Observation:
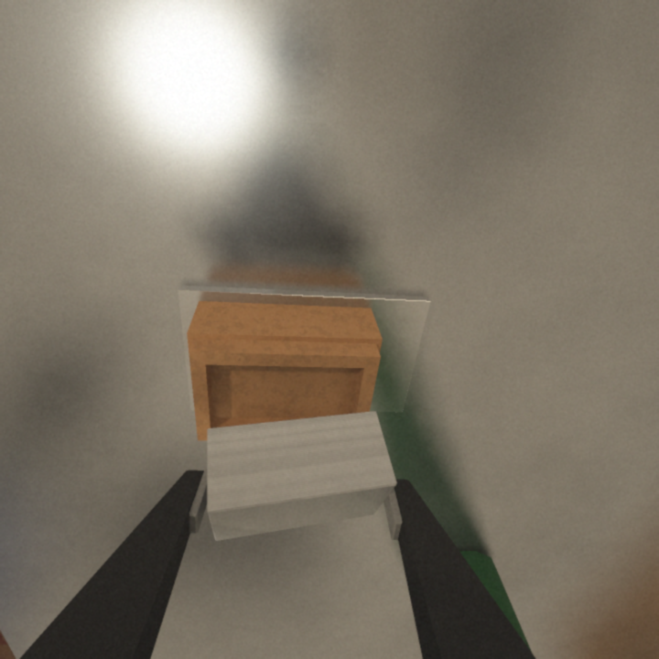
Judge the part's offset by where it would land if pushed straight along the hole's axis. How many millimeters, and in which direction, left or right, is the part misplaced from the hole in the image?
2.3 mm, right

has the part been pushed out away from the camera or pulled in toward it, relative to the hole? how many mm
pushed out away from the camera, 1.1 mm

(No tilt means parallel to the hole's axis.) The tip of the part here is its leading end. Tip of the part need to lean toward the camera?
No

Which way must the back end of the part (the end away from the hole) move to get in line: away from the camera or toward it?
Toward it

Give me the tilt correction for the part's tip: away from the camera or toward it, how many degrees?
Away from the camera, 18°

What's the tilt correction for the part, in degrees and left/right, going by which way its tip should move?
7° right

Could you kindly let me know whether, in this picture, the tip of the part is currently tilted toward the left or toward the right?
The tip is tilted toward the left.
